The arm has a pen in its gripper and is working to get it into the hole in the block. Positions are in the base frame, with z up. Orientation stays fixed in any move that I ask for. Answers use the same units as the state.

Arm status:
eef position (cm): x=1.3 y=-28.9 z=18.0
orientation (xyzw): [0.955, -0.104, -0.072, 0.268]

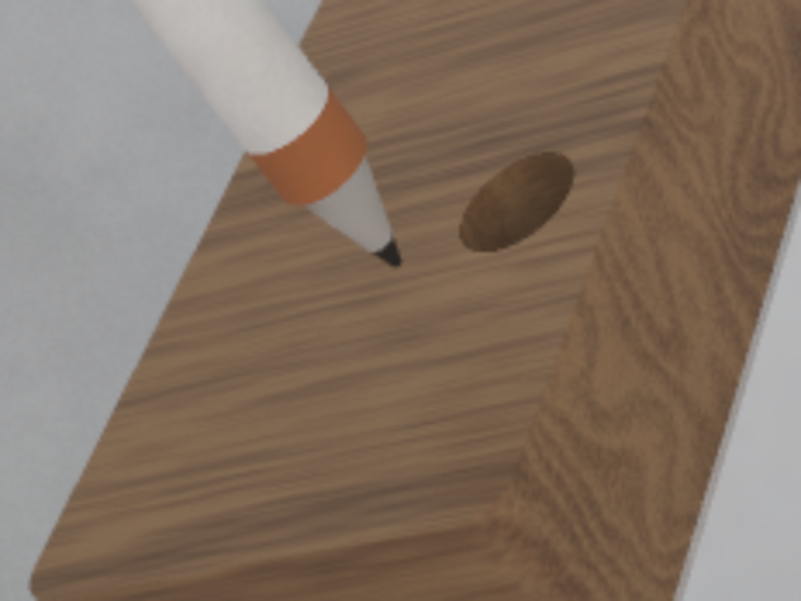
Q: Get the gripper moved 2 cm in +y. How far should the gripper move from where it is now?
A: x=0.0 y=2.0 z=0.0
